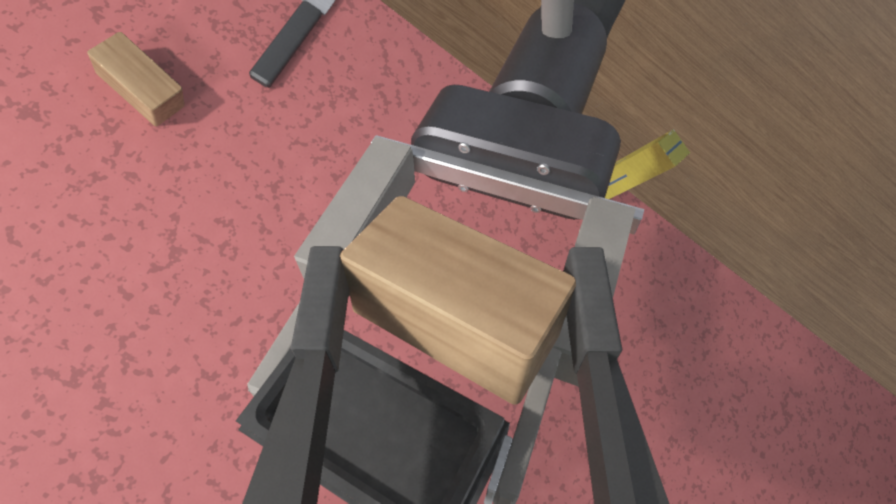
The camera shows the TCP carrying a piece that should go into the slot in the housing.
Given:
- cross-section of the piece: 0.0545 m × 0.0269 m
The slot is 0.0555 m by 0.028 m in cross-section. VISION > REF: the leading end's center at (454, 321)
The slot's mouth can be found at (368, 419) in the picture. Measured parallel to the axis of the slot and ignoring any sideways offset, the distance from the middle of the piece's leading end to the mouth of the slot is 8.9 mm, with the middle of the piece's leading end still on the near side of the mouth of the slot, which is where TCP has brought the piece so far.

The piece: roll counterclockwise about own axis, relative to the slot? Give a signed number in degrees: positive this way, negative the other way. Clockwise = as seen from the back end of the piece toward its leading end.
-3
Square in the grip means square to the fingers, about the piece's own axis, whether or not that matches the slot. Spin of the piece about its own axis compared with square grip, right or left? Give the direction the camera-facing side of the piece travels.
left
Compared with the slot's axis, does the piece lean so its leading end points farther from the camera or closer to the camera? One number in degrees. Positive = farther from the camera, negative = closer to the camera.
-6
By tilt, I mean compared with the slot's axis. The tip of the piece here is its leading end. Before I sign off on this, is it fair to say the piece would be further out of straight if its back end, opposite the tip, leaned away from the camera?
Yes
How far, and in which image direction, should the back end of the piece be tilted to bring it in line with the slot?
5° to the left
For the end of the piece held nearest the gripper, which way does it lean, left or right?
right
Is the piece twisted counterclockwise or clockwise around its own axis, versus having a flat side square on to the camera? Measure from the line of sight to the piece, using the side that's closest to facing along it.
clockwise
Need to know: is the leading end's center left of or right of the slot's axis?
right
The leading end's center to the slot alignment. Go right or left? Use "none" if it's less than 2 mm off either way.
left
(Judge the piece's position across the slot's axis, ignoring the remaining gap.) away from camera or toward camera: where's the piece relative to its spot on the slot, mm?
away from camera, 16.5 mm
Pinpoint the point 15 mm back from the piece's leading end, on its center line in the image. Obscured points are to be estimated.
(455, 290)
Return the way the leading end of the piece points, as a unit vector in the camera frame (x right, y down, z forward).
[-0.01, 0.64, 0.77]
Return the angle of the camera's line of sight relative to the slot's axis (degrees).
18
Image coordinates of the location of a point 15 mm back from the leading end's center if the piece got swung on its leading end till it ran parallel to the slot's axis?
(452, 297)
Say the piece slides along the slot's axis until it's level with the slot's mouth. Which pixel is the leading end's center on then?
(455, 333)
